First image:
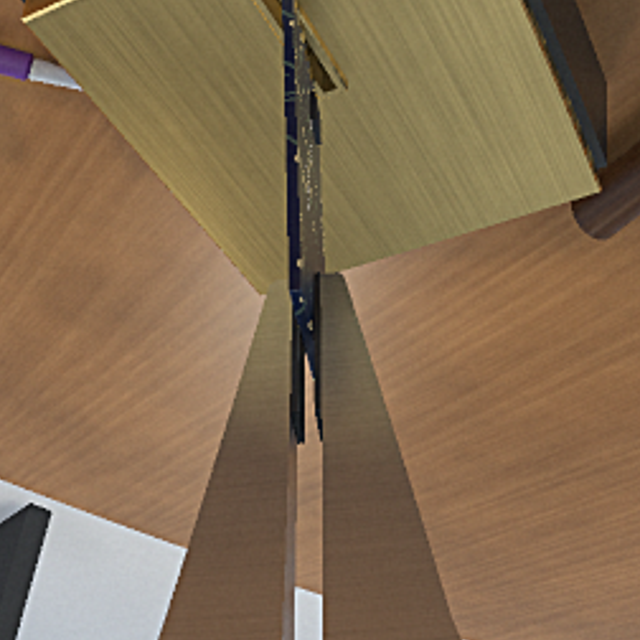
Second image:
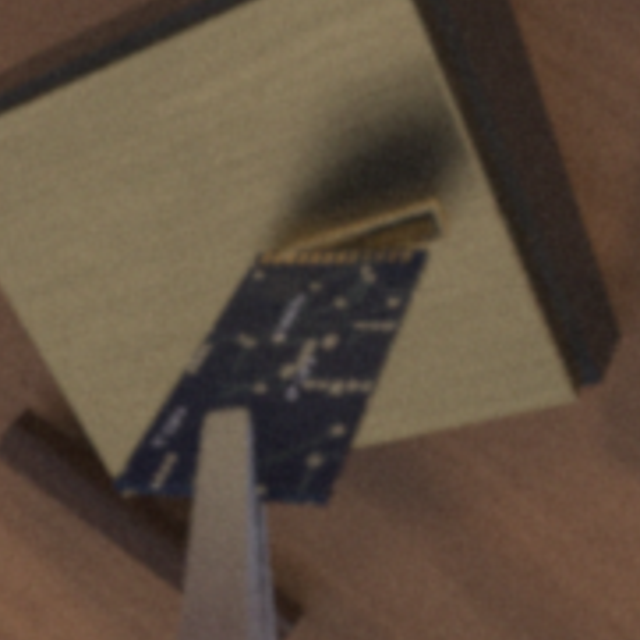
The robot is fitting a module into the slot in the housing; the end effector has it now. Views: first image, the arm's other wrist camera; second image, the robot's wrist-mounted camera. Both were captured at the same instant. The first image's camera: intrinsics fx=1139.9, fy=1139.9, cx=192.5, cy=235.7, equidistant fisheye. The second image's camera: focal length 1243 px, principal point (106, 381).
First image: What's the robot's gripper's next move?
Roll the module 17° counterclockwise, as seen from its tail end. Shift the module 0.7 mm left and 0.7 mm closer to the camera. Then slide it straight in.
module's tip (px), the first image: (299, 40)
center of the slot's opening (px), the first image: (295, 36)
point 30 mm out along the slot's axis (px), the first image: (300, 170)
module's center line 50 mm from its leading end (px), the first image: (308, 283)
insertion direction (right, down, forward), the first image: [0.04, -0.78, 0.63]
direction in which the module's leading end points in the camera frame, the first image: [0.04, -0.78, 0.63]
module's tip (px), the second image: (341, 255)
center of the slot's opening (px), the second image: (346, 250)
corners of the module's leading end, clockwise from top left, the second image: (258, 252), (428, 248), (429, 258), (260, 261)
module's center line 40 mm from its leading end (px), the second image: (267, 397)
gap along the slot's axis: 0.2 mm
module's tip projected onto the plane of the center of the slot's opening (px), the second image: (341, 254)
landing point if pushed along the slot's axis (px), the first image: (299, 39)
